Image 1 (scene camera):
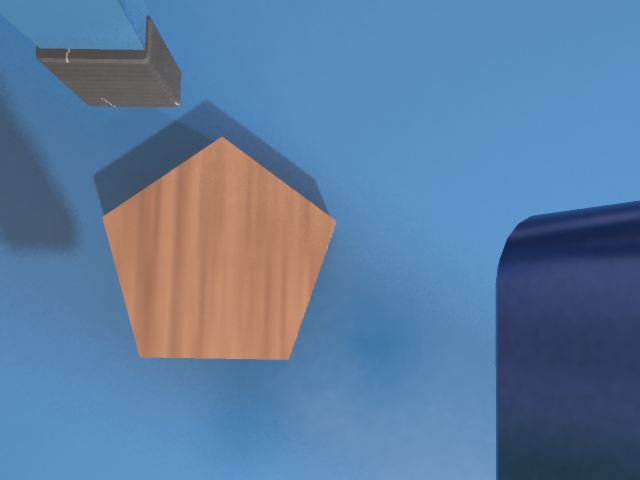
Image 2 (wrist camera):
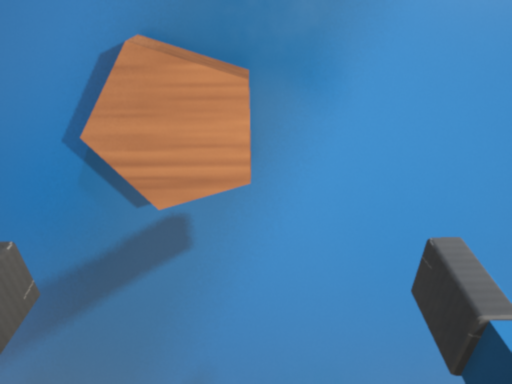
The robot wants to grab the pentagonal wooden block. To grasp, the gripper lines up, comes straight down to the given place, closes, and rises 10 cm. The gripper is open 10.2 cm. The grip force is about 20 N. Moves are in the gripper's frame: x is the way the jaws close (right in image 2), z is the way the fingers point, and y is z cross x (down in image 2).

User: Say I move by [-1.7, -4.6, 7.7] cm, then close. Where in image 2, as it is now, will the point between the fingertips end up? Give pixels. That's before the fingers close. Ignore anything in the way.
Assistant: [188, 34]

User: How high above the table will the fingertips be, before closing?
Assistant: 0.8 cm

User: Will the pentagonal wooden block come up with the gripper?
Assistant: No.
